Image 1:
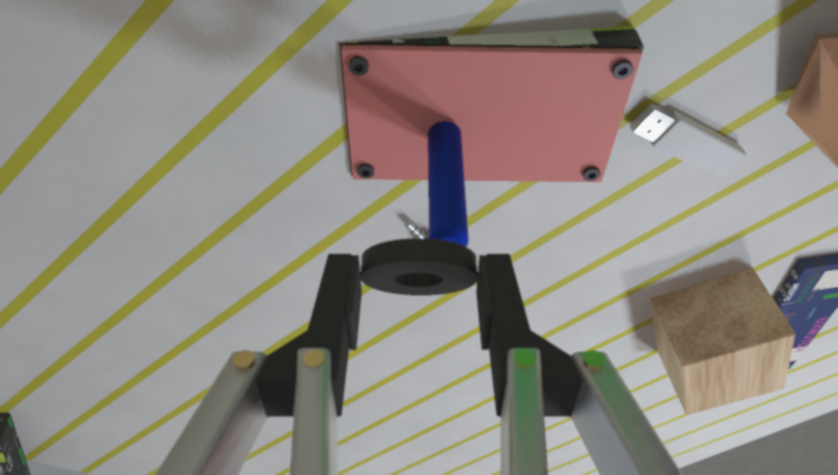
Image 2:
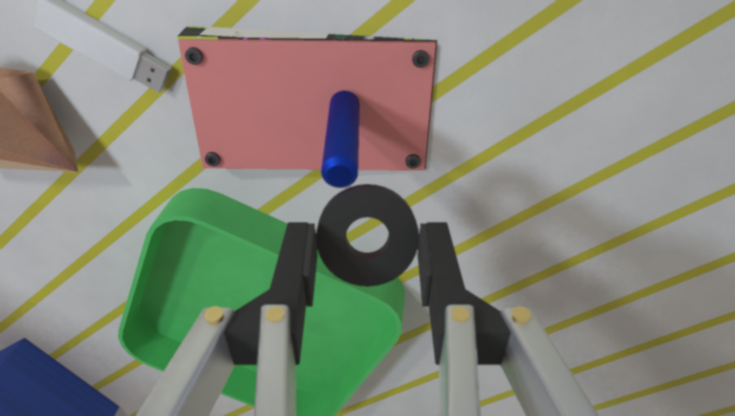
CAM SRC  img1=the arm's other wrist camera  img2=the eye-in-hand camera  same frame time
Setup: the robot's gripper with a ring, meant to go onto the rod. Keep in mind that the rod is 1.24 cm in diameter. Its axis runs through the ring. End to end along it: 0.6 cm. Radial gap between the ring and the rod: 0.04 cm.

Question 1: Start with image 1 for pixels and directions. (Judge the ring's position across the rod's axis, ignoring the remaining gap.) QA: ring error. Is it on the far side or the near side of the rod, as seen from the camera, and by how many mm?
Near side, 12.0 mm
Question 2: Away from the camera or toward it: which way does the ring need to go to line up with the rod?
away
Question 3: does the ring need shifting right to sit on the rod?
yes
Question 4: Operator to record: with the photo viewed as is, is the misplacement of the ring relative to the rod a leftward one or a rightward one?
Leftward
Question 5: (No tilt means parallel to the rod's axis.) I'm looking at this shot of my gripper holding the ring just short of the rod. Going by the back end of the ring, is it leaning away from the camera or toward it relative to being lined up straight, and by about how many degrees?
Away from the camera, 21°
